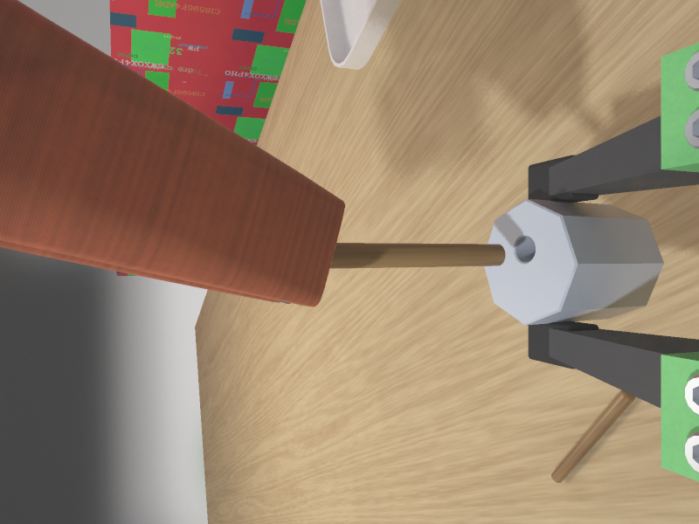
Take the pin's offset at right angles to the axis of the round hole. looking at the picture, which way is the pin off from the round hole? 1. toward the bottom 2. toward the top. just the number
1

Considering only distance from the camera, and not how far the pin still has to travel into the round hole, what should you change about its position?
Move it farther from the camera
